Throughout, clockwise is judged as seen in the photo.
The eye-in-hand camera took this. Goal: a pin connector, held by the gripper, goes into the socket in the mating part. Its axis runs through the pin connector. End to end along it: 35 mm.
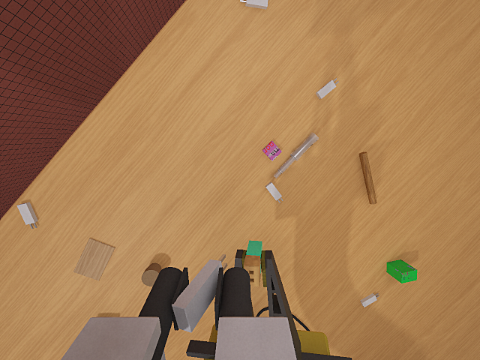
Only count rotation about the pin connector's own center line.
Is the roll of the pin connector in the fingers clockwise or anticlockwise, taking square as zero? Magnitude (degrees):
9° anticlockwise
